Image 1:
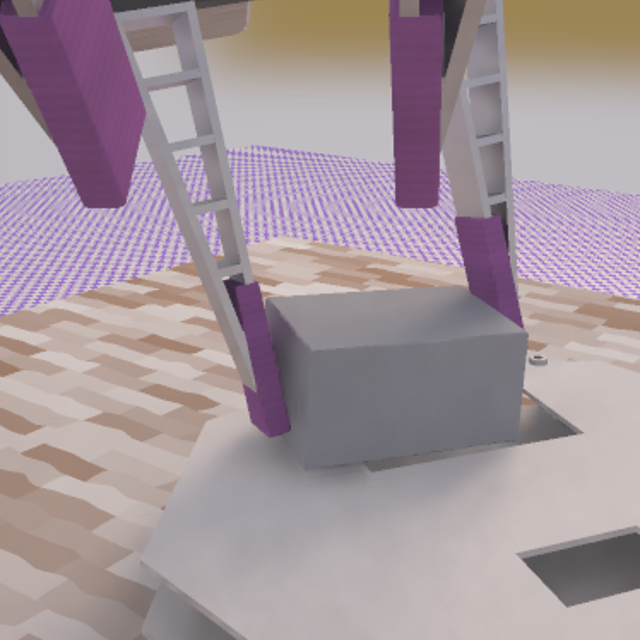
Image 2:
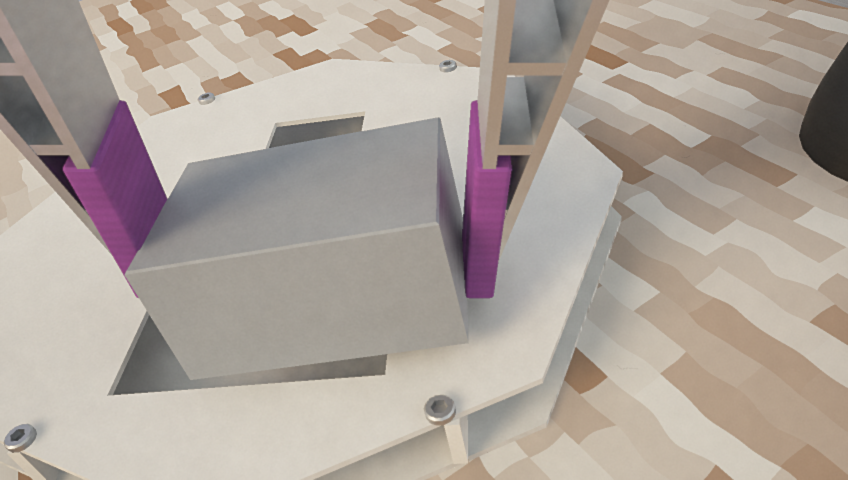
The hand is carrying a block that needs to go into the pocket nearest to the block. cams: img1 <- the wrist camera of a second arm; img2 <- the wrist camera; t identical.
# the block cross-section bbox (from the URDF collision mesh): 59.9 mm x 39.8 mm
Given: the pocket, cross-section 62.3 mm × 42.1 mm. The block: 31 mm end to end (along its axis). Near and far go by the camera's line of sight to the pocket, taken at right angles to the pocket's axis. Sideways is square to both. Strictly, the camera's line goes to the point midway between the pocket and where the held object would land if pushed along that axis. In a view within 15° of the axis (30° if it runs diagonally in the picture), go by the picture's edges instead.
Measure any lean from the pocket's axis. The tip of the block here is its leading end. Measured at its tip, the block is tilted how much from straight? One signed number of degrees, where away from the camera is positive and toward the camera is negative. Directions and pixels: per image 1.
+2°
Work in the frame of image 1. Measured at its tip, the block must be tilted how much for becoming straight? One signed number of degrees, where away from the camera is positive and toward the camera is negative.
-2°
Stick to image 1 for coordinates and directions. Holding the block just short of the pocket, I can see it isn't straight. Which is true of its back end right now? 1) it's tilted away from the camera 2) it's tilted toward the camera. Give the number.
2
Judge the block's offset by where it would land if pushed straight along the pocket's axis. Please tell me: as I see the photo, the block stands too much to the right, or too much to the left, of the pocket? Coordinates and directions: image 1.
Too much to the left
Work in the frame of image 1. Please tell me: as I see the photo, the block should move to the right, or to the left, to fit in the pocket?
To the right
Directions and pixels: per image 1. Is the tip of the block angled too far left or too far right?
Too far left
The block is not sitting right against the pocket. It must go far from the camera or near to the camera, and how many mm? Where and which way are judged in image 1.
Far from the camera, by 7.3 mm.
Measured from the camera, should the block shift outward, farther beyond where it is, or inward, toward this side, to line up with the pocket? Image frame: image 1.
Outward
